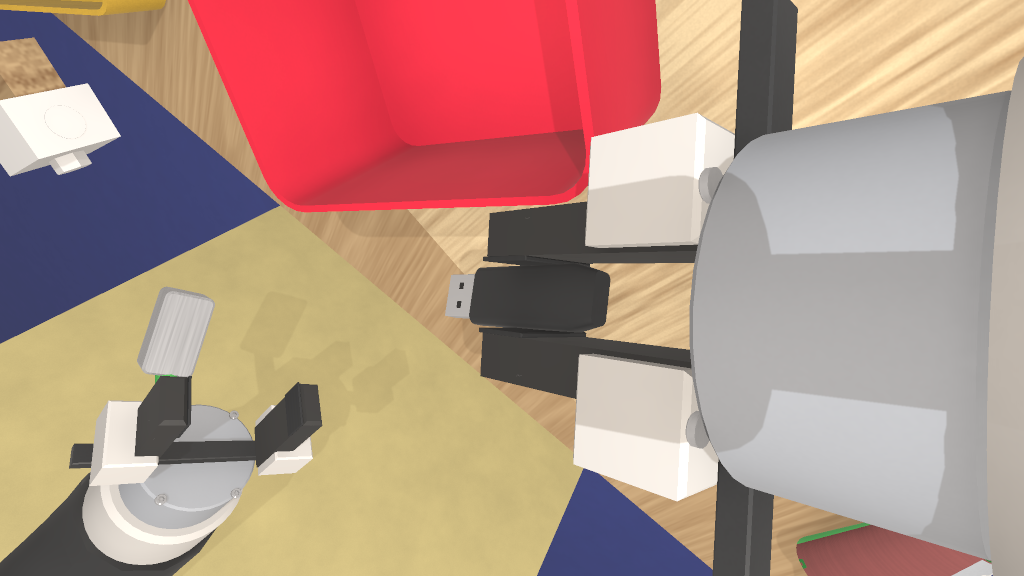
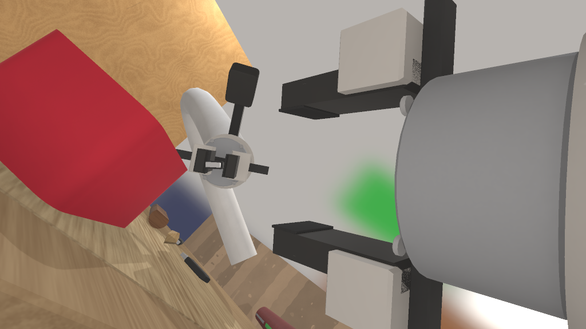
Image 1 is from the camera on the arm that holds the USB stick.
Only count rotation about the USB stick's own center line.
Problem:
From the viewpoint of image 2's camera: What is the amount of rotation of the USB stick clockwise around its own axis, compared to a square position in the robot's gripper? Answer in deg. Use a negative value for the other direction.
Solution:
-8

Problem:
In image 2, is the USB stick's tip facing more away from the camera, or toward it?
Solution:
toward
